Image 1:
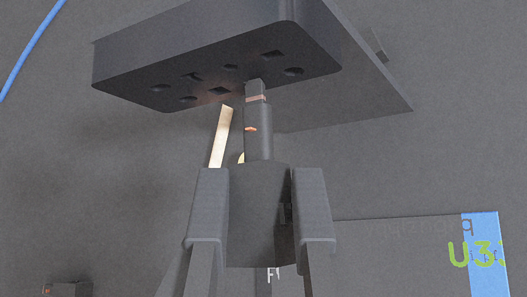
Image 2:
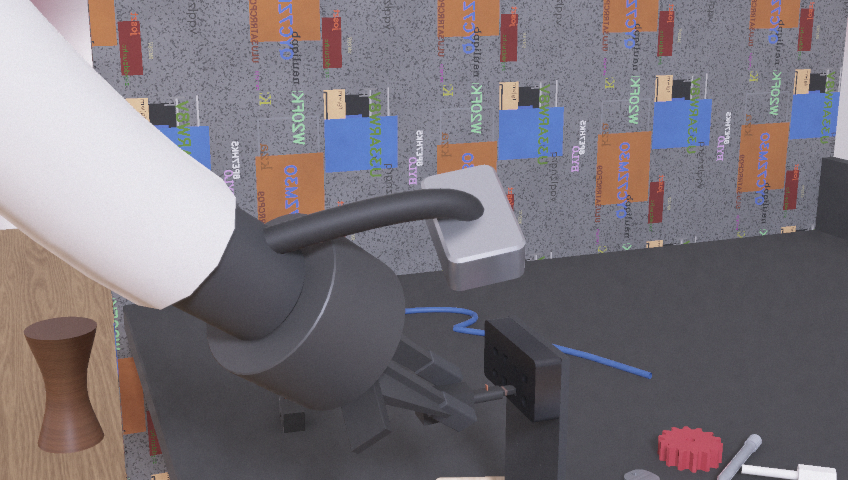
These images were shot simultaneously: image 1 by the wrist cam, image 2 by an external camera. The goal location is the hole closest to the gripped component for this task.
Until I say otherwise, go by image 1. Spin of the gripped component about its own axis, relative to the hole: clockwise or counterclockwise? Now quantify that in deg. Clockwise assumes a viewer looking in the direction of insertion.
Clockwise, 1 deg
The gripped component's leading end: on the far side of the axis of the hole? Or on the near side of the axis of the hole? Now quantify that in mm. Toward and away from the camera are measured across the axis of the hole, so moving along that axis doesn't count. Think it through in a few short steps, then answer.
Image 1: tip at x=255, y=80, hole at x=254, y=81
Image 2: tip at x=514, y=389, hole at x=514, y=391
Let g be the gap along the axis, d the offset away from image 1's camera, and s the offset to the right in image 1
s ≈ 0.3 mm
In image 1 it looks -0.5 mm out along the axis: 0.92 g + 0.38 d = -0.5
In image 2 it looks -1.3 mm across the axis (down is positive): 0.55 d + 0.84 s = -1.3
Solving: g = 0.6 mm, d = -2.8 mm
So: Near side, 2.8 mm
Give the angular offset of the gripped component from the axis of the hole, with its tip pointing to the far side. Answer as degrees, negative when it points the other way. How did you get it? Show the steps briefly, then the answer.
If it were straight, the gripped component would be seen about 67° from end-on
It's seen about 70° from end-on
Its rear end leans 70 - 67 = 3° to the far side, so its tip points to the near side
So: -3
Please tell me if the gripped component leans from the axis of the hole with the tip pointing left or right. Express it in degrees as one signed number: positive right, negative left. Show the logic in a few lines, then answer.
Tip at x=255, y=80
50 mm back along its center line: x=262, y=233
If it were straight, that would be at x=258, y=233
The difference has a component of 4.3 px right
At about 3.24 px/mm, that's 4.3 / 3.24 = 1.3 mm
Its rear end leans asin(1.3 / 50) = 1° that way, so its tip points left
So: -1
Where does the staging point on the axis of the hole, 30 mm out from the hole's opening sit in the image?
x=256, y=168
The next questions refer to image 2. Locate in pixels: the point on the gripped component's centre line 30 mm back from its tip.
x=466, y=398
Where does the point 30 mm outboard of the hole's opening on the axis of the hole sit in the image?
x=466, y=397
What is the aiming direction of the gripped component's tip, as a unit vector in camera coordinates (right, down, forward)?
[0.95, -0.13, 0.29]
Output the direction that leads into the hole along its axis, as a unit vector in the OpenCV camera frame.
[0.95, -0.08, 0.30]
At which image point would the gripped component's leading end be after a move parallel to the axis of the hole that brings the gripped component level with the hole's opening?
x=515, y=389
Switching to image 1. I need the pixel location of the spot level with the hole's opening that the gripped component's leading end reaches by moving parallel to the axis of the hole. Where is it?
x=255, y=78
